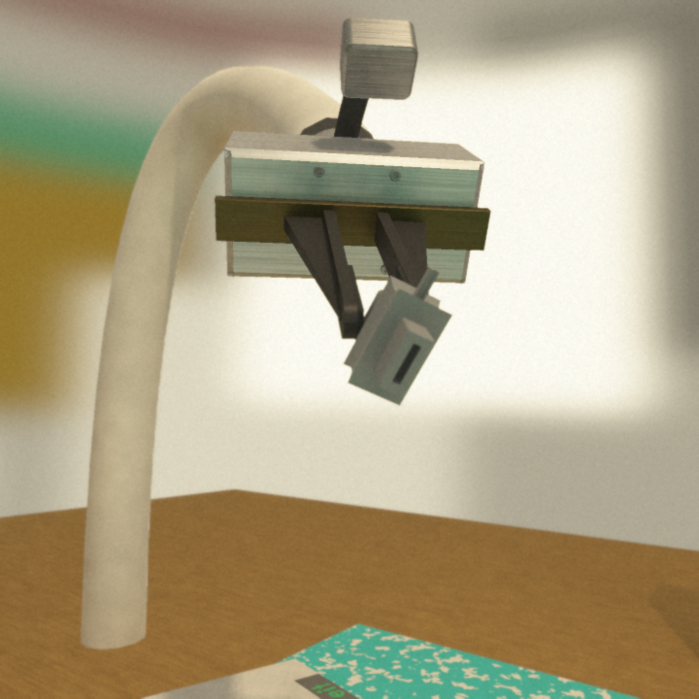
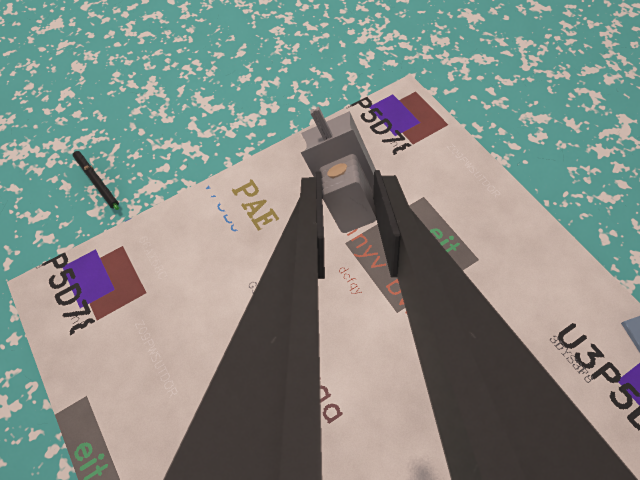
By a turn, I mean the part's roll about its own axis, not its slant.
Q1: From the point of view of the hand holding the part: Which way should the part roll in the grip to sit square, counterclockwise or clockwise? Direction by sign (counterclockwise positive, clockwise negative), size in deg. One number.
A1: -24

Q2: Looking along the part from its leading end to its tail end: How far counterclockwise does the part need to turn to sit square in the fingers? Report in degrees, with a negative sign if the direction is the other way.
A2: 24

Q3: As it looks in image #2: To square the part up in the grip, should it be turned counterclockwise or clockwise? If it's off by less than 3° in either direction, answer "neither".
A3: clockwise

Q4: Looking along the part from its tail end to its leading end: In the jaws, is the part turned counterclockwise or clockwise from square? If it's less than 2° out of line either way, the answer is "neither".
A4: counterclockwise
